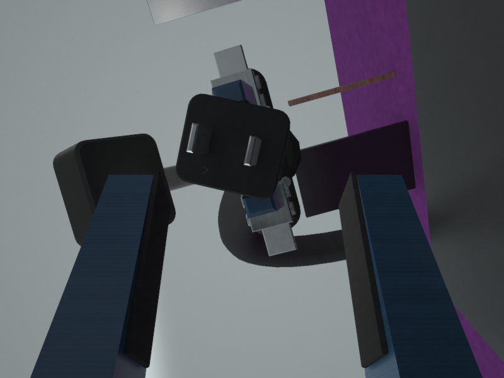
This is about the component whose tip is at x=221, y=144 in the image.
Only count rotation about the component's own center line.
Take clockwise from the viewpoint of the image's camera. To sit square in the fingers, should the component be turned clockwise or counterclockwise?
counterclockwise

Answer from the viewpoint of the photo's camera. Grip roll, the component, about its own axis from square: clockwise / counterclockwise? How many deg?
28° clockwise

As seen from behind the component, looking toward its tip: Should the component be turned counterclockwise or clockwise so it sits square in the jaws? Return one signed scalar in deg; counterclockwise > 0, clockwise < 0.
-28

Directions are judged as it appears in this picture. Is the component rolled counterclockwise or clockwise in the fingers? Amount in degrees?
28° clockwise
